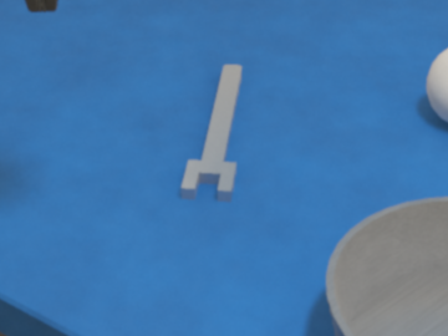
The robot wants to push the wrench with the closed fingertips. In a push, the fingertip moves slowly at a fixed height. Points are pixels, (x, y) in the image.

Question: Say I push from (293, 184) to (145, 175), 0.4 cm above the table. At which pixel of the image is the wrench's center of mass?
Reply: (219, 131)

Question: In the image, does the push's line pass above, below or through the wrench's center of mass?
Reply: Below it

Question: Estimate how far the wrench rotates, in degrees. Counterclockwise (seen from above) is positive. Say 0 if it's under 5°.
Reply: -34
